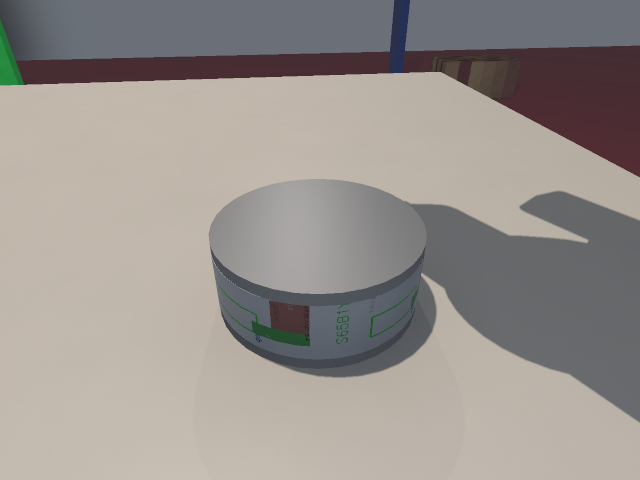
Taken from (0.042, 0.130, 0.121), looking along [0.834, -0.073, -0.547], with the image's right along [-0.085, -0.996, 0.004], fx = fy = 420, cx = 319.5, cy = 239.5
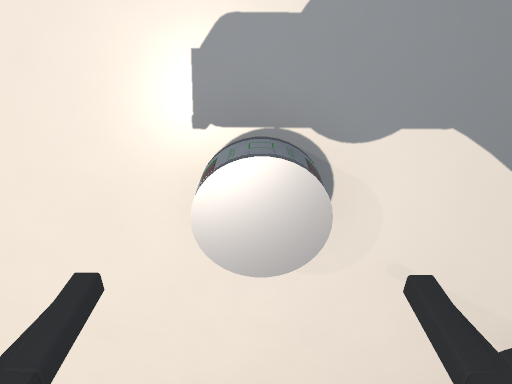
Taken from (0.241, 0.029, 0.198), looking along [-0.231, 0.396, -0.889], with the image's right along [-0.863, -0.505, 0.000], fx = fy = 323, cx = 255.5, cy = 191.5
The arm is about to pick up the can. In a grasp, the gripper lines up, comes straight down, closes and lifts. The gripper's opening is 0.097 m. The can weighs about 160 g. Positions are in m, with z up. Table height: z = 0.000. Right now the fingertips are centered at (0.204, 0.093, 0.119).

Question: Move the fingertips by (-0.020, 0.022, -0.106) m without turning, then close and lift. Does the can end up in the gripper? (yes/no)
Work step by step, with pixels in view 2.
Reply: Open fingertips: (190, 200) and (338, 202)
Their height above the table: 0.013 m
Way in: clear.
The fingers overlap it by 0.022 m from their tips.
Width at the pads: 0.084 m
Once gripped, the pads press on it head-on.
Weight: about 160 g
Center of mass: (261, 208), 0.003 m horizontally from the middle of where it's gripped
The pads can hold that.
Answer: yes
